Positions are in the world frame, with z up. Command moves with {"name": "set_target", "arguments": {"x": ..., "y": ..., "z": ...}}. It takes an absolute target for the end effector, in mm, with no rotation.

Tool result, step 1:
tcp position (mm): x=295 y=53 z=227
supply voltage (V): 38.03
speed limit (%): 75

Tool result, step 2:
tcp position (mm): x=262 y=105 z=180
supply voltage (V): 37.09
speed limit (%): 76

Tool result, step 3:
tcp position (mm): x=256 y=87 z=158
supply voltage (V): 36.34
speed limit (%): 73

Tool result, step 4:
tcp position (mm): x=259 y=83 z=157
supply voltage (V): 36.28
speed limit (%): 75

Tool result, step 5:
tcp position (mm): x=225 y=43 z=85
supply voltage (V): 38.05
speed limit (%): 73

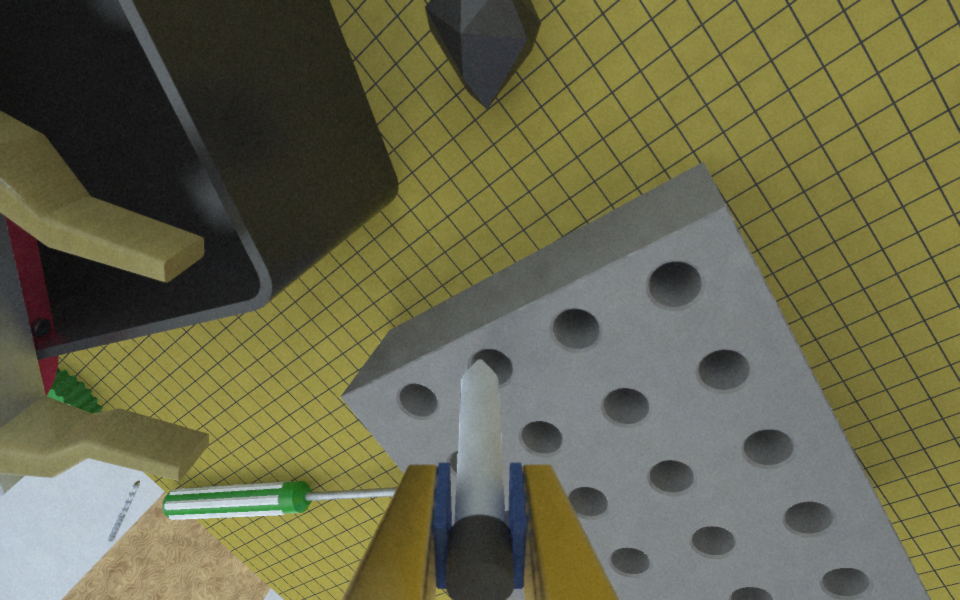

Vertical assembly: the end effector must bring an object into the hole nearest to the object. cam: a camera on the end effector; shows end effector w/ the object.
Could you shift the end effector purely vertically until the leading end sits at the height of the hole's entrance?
{"name": "set_target", "arguments": {"x": 225, "y": 43, "z": 83}}

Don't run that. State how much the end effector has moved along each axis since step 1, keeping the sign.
x=-70 y=-10 z=-142

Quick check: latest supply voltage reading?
38.05 V
